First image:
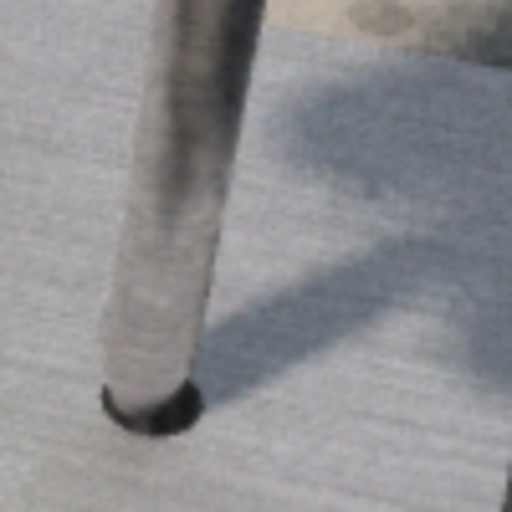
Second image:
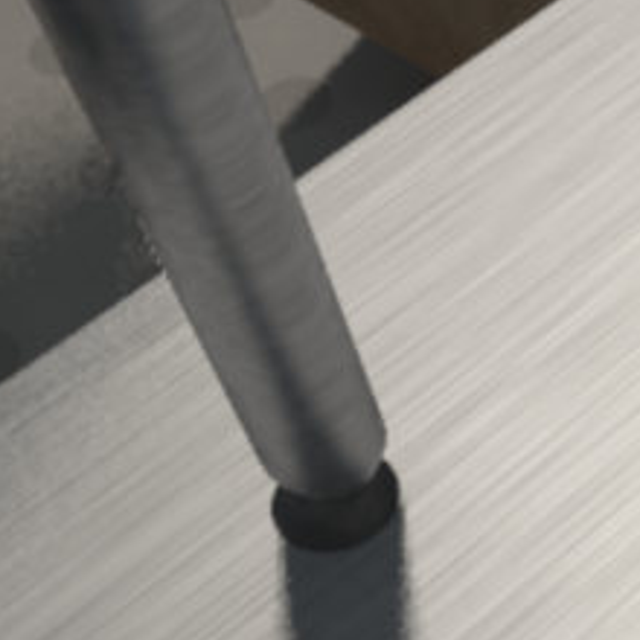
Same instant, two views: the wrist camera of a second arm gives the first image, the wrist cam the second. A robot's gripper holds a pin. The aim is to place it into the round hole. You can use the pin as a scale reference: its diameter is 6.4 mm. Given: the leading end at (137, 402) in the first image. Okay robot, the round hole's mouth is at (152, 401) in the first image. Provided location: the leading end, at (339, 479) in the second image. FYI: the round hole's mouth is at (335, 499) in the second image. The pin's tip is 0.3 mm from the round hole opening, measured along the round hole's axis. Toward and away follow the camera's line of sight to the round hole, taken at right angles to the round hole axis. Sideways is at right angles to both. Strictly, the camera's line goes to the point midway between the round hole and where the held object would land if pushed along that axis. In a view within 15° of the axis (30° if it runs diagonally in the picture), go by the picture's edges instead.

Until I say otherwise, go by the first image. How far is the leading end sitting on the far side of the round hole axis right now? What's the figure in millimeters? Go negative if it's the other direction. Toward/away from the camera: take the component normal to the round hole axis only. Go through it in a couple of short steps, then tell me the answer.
The first image: leading end at (137, 402), round hole at (152, 401)
The second image: leading end at (339, 479), round hole at (335, 499)
Let g be the gap along the axis, d the offset away from the first image's camera, and s the offset to the right in the first image
s ≈ -0.9 mm
In the first image it looks -0.2 mm out along the axis: 0.73 g + 0.68 d = -0.2
In the second image it looks 0.9 mm out along the axis: 0.6 g - 0.75 d - 0.29 s = 0.9
Solving: g = 0.3 mm, d = -0.6 mm
So: -0.6
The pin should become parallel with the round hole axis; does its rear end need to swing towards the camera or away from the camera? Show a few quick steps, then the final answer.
If it were straight, the pin would be seen about 47° from end-on
It's seen about 52° from end-on
Its rear end leans 52 - 47 = 5° away from the camera, so its leading end points towards the camera
So: Towards
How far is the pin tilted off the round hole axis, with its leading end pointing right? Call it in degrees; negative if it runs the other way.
1
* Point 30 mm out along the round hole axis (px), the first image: (228, 22)
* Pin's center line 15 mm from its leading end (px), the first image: (171, 212)
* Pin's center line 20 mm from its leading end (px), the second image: (236, 244)
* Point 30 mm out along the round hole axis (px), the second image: (109, 85)
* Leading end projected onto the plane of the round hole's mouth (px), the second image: (340, 482)
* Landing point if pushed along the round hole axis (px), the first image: (137, 405)
